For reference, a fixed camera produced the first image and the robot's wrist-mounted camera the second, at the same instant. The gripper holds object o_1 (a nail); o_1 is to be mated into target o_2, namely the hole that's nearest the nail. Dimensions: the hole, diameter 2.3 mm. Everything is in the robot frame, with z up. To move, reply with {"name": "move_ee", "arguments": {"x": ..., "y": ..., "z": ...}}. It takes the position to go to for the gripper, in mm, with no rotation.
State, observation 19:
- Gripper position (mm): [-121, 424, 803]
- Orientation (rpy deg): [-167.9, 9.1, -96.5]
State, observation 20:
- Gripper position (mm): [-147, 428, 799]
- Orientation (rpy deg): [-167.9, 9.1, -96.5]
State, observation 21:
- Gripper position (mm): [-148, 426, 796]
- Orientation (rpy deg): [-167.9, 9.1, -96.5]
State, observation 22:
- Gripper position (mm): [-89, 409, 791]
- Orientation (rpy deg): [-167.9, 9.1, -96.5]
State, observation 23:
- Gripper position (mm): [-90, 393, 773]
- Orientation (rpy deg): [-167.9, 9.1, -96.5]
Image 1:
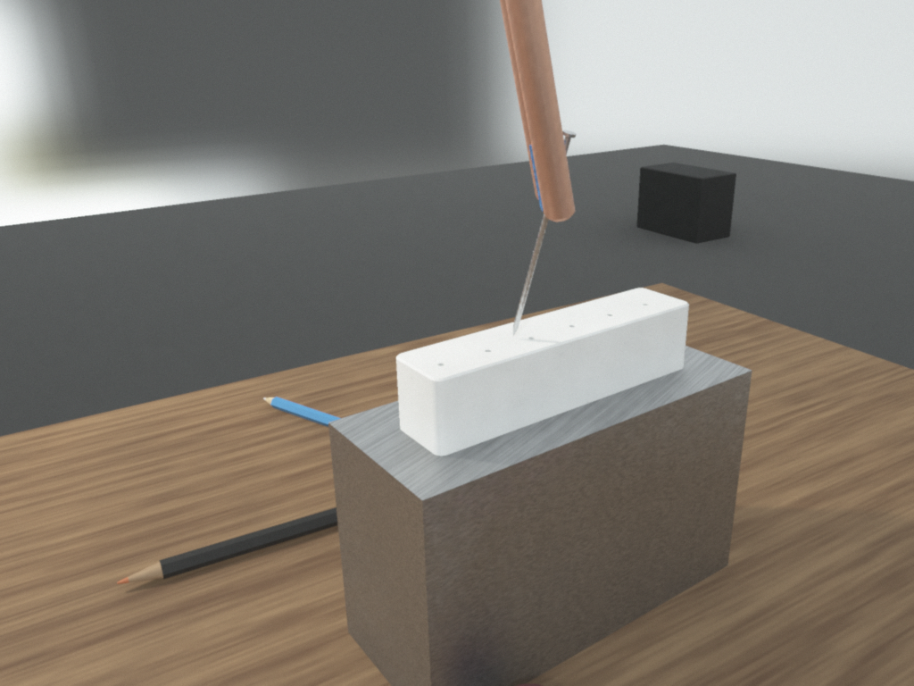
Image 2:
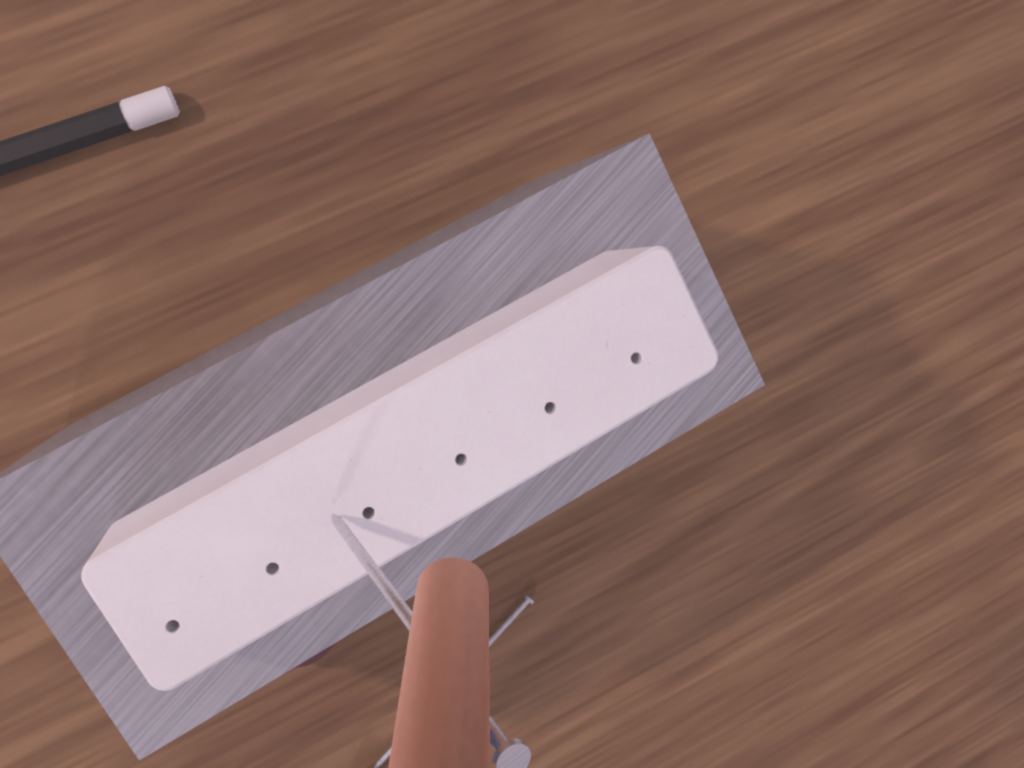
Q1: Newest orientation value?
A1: [-167.9, 9.1, -96.5]
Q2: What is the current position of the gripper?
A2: [-90, 393, 773]
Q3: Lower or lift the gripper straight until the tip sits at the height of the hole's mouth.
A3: {"name": "move_ee", "arguments": {"x": -90, "y": 393, "z": 772}}
